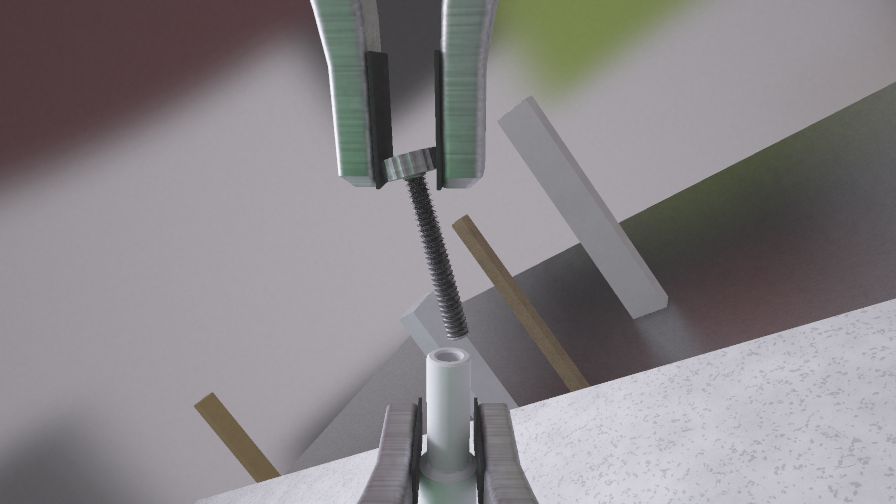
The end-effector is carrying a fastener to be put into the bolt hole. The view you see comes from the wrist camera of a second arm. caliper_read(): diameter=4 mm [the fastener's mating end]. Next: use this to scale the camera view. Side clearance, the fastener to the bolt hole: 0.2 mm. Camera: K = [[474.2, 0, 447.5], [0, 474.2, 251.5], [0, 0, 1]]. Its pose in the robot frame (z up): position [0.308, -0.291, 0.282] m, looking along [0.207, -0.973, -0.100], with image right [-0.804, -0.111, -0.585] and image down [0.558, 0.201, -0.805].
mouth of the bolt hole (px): (449, 355)
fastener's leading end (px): (459, 336)
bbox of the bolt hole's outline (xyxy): [436, 350, 461, 360]
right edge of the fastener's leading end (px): (470, 333)
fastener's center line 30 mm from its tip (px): (411, 162)
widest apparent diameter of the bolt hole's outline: 25 px
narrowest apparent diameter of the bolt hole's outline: 10 px
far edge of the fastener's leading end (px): (459, 332)
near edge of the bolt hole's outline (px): (448, 360)
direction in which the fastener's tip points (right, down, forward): [0.26, 0.95, 0.15]
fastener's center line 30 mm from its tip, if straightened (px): (461, 155)
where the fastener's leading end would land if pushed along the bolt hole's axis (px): (458, 363)
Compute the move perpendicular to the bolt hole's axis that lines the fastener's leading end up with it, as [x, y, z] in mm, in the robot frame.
[1.6, -3.1, 1.2]
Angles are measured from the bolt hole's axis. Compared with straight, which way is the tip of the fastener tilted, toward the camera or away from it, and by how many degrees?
Toward the camera, 3°
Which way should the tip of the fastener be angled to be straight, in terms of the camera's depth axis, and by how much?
Away from the camera, 3°
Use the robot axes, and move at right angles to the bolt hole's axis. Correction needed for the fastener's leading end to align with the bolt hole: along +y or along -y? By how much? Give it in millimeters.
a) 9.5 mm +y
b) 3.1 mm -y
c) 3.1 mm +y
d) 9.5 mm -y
b
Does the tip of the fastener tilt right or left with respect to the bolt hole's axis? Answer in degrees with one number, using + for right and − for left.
16
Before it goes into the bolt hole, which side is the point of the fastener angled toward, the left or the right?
It's angled toward the right.
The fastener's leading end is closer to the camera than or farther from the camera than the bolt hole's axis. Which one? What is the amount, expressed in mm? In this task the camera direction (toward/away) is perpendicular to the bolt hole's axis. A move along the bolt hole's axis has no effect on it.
closer, 3.3 mm
